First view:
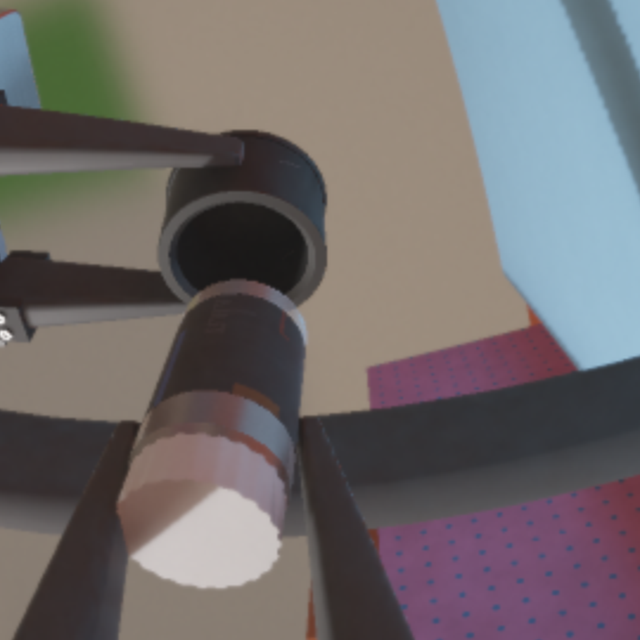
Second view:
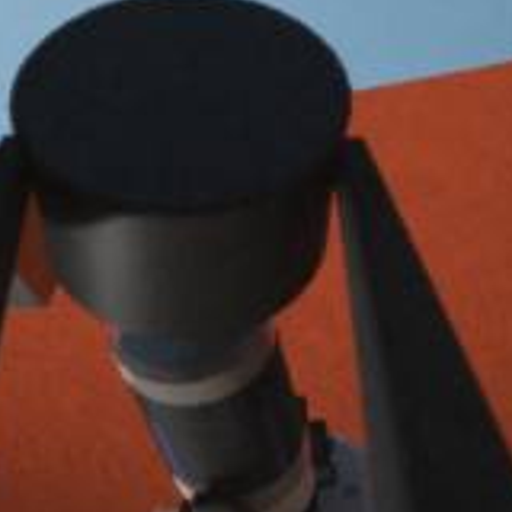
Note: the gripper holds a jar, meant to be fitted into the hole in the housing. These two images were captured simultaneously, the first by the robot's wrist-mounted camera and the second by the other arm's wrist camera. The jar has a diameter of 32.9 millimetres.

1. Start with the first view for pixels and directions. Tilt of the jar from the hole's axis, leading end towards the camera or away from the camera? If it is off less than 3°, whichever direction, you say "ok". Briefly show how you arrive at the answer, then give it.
If it were straight, the jar would be seen about 45° from end-on
It's seen about 34° from end-on
Its tail end leans 45 - 34 = 11° towards the camera, so its leading end points away from the camera
So: away

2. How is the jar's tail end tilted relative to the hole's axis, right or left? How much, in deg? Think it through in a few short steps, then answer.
Leading end at (244, 331)
50 mm back along its center line: (213, 462)
If it were straight, that would be at (234, 493)
The difference has a component of 23.0 px left
At about 4.79 px/mm, that's 23.0 / 4.79 = 4.8 mm
Its tail end leans asin(4.8 / 50) = 6° that way, so its leading end points right
So: left, 6°

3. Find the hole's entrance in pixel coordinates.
(241, 261)

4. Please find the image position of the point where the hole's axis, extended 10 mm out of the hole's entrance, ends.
(240, 283)

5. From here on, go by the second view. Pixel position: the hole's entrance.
(185, 226)

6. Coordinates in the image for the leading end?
(185, 312)

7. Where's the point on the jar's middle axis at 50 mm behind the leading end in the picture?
(235, 444)

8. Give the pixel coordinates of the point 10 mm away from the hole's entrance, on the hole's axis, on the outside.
(186, 262)

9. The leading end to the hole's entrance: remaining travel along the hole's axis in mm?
28.4 mm

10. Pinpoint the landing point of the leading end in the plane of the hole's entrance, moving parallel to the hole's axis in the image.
(181, 218)

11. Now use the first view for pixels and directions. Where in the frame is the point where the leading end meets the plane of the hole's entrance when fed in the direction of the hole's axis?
(248, 263)
